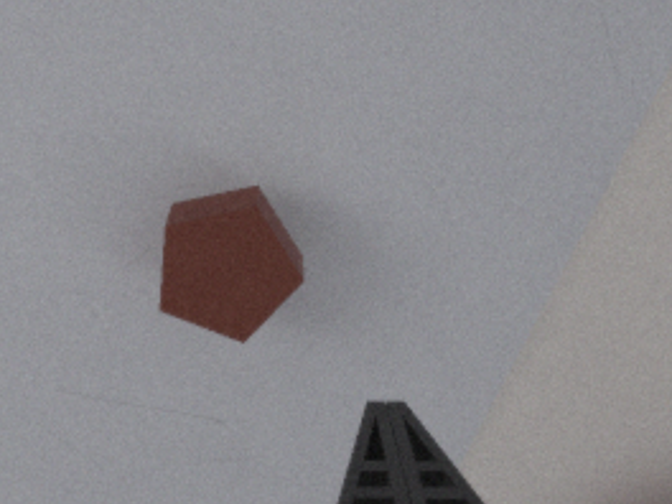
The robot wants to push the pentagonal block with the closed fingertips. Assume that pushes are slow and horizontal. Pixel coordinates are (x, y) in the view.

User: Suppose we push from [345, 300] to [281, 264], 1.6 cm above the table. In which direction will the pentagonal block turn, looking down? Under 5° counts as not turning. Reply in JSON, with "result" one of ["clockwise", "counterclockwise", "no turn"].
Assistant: {"result": "counterclockwise"}
